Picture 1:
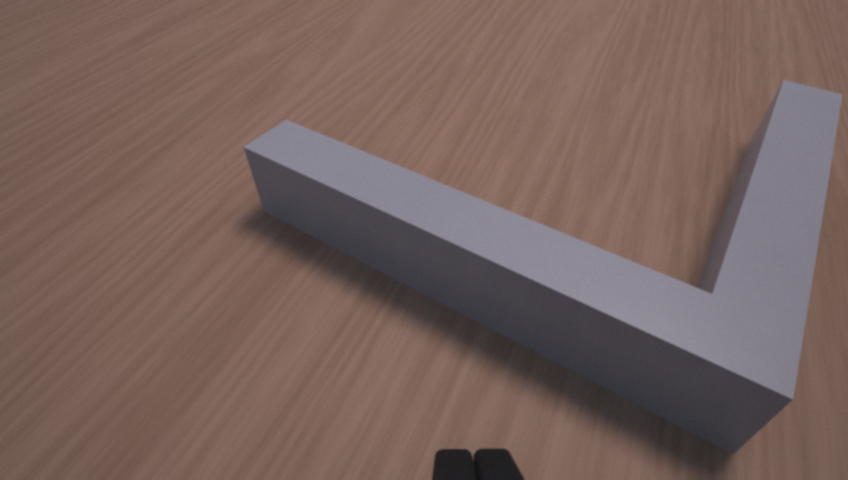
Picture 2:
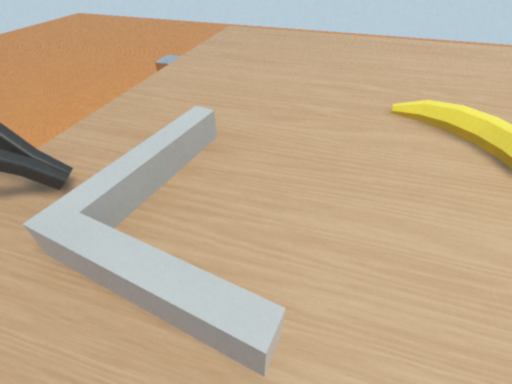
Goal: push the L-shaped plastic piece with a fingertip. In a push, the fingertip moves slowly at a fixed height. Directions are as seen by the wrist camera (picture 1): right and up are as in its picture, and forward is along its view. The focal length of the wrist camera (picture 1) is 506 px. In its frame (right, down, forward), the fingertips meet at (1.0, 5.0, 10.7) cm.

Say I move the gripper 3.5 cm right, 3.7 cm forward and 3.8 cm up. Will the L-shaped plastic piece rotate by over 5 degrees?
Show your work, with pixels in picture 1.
The push goes from (473, 475) to (583, 283).
In picture 1, it goes mostly up.
The center of mass is at (607, 233). Projected to the push's height, it's at (602, 247).
The push's line passes through the center of mass.
Pushing up, through the center of mass, slides it with almost no turn.
Answer: No.
